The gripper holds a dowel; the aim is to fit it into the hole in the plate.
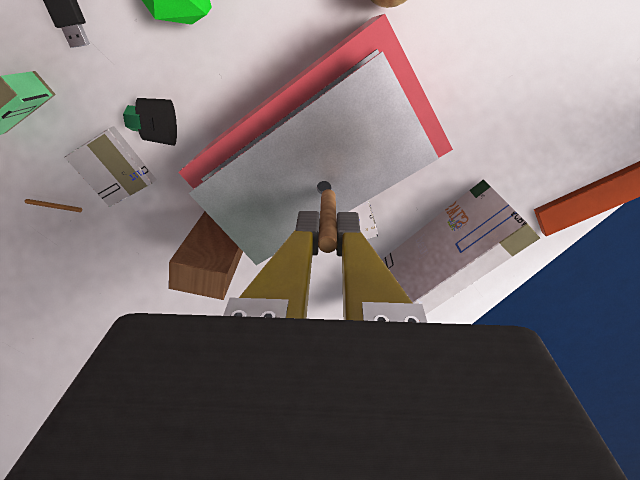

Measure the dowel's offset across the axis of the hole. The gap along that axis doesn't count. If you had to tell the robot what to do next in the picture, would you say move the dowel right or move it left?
I'd say move it left.
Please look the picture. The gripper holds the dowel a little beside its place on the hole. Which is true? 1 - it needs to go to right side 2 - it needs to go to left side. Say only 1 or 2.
2
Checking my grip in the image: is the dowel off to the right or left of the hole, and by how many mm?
Right, 2.5 mm
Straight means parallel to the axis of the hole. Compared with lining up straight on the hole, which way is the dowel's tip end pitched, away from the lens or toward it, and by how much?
Away from the lens, 3.8°
